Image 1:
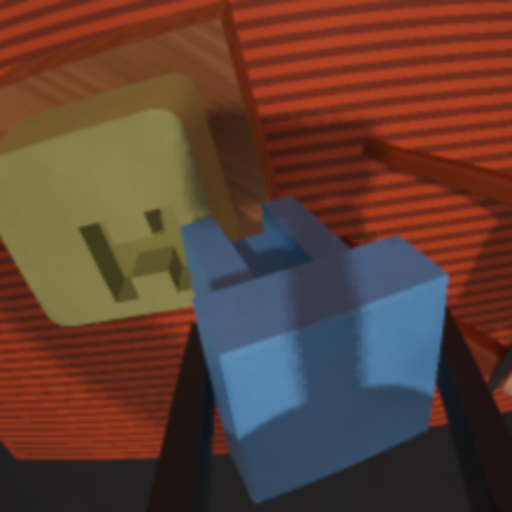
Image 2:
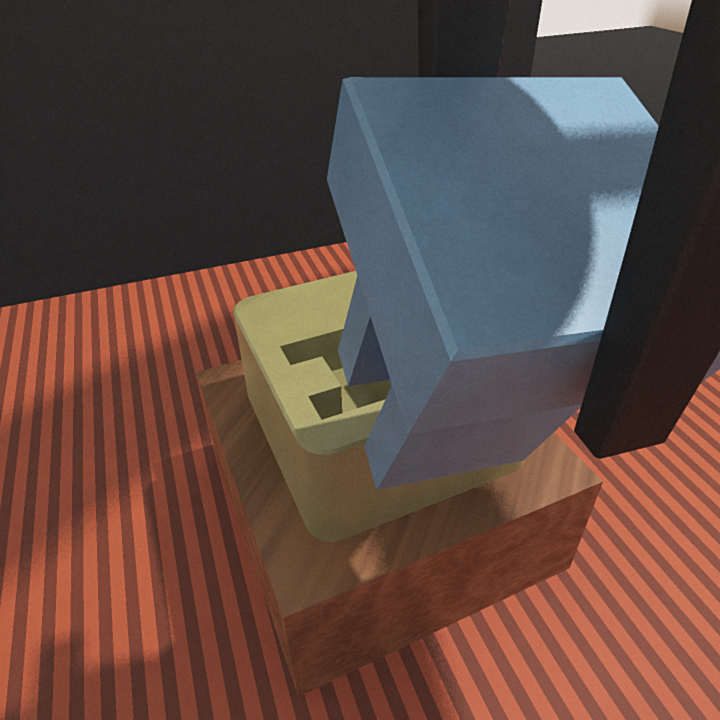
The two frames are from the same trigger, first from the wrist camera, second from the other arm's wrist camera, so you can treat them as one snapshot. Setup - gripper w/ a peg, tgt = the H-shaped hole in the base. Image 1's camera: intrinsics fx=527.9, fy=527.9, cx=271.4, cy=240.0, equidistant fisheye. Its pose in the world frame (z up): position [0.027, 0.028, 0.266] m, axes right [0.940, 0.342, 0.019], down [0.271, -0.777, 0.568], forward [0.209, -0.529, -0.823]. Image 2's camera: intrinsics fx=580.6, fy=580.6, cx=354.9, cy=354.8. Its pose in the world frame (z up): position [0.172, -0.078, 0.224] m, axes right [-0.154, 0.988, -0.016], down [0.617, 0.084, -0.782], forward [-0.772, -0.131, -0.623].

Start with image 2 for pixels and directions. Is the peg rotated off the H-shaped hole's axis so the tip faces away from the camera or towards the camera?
Away

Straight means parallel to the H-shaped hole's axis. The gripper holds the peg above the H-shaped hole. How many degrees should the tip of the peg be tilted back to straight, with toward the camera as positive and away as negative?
+19°

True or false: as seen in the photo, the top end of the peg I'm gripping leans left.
False

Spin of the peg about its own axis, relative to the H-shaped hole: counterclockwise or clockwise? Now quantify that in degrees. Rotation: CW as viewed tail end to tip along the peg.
8° clockwise

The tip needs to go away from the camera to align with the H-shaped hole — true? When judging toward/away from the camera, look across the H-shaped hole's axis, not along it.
Yes

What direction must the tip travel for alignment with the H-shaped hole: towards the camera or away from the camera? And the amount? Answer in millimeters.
37.4 mm away
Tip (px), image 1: [243, 259]
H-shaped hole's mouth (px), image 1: [141, 258]
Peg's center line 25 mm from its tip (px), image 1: [269, 296]
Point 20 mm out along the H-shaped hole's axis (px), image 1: [132, 290]
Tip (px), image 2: [427, 405]
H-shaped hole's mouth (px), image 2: [355, 363]
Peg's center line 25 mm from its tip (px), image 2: [456, 356]
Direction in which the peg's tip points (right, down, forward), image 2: [-0.16, 0.52, 0.84]
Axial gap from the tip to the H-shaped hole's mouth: 17.1 mm
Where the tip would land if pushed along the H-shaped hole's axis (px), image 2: [423, 448]
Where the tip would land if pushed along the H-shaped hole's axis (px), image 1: [244, 232]
